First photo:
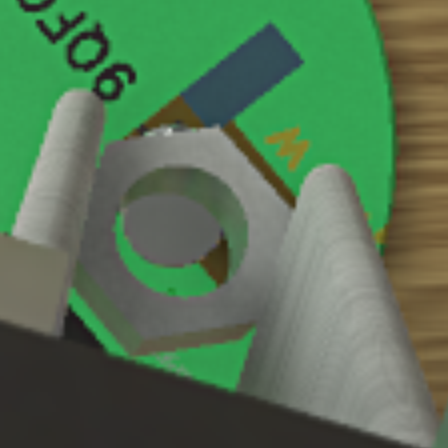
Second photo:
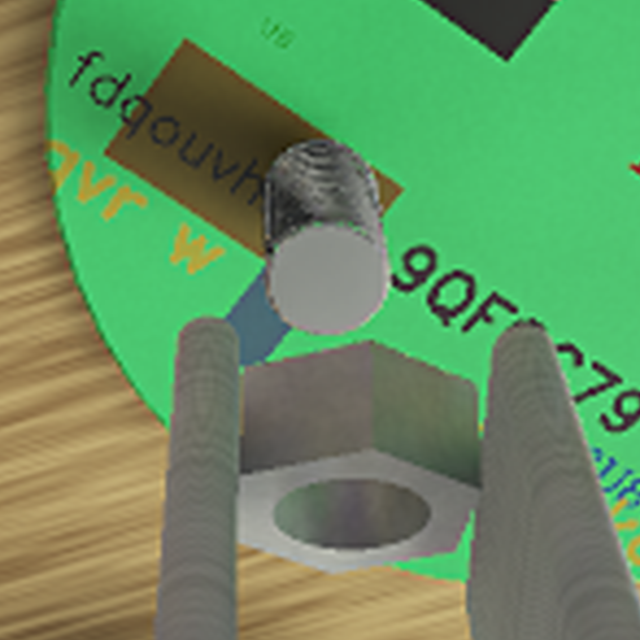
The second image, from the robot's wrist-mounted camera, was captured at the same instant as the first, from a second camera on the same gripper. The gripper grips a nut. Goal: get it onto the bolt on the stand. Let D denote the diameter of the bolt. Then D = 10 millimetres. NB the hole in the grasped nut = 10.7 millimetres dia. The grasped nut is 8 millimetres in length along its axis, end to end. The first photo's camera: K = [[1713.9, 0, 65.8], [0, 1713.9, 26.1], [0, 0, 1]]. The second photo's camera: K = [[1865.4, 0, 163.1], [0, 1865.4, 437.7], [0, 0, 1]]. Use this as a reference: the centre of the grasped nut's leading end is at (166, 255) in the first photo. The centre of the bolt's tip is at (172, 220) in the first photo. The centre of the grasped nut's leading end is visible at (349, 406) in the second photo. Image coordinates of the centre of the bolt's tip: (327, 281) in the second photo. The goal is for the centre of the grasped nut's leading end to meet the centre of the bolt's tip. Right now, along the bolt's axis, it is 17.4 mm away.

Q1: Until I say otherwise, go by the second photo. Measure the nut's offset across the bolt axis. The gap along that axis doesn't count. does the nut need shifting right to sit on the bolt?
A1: no

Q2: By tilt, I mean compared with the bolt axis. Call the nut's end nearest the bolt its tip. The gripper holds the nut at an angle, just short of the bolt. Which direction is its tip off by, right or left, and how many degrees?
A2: Right, 4 degrees

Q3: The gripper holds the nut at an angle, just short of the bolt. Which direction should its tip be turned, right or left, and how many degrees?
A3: Left, 4 degrees
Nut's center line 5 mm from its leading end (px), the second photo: (350, 469)

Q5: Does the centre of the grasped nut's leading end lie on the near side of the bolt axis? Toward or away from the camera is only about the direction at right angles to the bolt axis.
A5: No

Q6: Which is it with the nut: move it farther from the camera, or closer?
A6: Move it closer to the camera, 1.9 mm.
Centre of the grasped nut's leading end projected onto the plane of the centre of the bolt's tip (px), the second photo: (338, 303)
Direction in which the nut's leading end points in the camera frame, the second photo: [0.04, -0.87, 0.49]
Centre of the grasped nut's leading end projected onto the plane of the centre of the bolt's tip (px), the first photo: (168, 199)
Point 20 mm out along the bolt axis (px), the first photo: (171, 288)
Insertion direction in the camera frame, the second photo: [0.04, -0.48, 0.88]

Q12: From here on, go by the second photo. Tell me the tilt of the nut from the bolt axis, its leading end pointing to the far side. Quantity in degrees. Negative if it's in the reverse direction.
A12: -32

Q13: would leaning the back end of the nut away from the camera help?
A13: no
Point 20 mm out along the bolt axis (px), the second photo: (339, 401)
